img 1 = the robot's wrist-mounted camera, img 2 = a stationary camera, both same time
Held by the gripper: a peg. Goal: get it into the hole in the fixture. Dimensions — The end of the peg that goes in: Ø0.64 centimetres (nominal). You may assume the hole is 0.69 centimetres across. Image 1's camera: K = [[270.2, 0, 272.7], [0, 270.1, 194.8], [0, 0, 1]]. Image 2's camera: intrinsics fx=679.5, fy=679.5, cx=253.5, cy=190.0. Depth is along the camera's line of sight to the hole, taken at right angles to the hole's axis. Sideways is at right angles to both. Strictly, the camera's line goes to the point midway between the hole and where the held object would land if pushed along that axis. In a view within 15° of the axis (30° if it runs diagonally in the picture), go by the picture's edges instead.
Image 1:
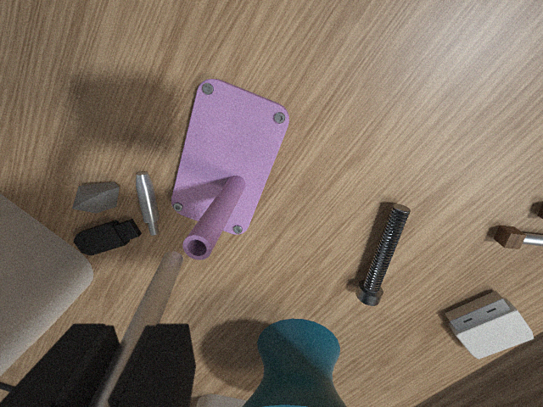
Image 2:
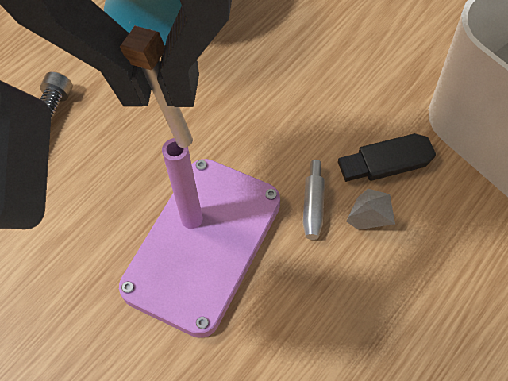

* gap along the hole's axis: 7.6 mm
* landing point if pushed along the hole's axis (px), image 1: (183, 245)
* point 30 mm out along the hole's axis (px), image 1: (155, 315)
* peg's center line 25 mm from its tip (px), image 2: (167, 101)
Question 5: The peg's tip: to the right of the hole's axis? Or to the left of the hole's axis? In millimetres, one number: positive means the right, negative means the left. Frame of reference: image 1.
-4.6
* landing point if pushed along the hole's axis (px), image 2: (187, 151)
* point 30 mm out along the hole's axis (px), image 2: (164, 104)
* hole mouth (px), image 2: (174, 149)
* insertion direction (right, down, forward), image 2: [0.03, 0.47, 0.88]
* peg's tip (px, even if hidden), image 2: (185, 141)
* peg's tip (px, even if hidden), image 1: (173, 258)
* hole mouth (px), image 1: (197, 247)
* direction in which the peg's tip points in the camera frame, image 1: [-0.05, -0.43, 0.90]
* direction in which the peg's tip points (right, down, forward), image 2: [0.17, 0.51, 0.84]
